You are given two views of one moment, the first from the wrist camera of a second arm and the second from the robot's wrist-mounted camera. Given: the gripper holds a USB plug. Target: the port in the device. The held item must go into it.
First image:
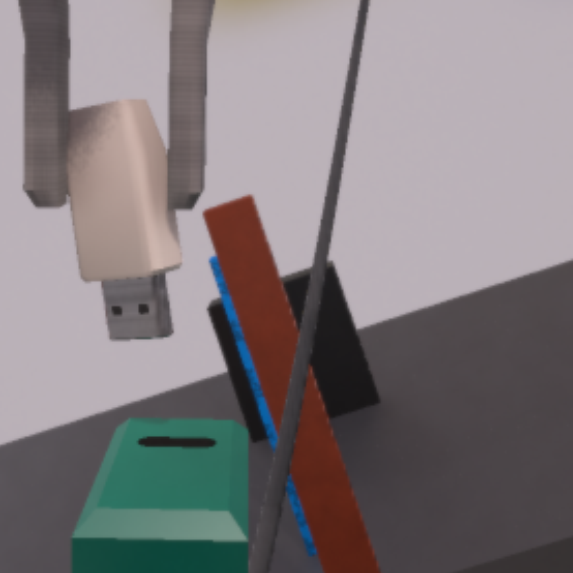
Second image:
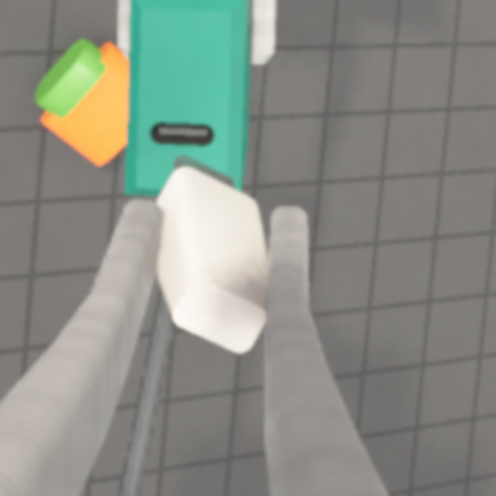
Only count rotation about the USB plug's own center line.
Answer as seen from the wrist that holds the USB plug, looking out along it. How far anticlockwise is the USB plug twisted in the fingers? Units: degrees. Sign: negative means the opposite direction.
-29
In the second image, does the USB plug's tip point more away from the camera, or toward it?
away
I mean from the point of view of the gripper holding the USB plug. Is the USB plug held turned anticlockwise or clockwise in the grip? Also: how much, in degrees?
clockwise, 29°
